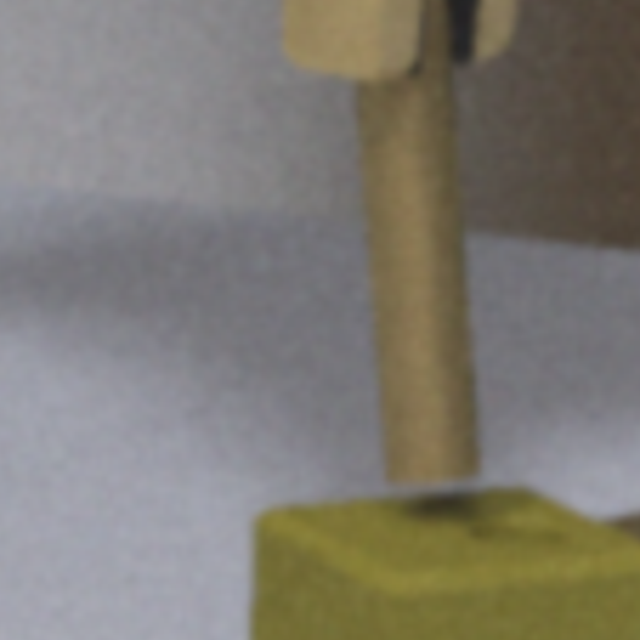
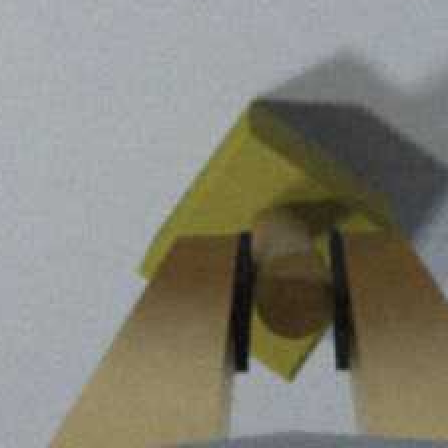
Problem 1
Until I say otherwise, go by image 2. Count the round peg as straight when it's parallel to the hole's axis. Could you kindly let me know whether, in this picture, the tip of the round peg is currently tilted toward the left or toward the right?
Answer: The tip is tilted toward the left.

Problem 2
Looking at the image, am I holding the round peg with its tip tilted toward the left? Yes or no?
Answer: Yes

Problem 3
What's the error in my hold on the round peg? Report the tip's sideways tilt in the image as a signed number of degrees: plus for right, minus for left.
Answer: -3°

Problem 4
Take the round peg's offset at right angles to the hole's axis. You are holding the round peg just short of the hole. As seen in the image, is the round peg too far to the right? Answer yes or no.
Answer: No

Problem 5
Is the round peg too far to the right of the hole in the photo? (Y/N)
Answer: N

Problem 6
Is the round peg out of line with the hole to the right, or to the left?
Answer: left

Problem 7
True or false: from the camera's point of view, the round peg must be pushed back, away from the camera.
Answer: True

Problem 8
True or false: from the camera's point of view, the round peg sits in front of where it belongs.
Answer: True

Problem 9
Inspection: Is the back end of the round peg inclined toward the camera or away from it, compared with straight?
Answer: The back end is inclined 8° toward the camera.

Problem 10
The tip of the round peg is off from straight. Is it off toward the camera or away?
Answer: away
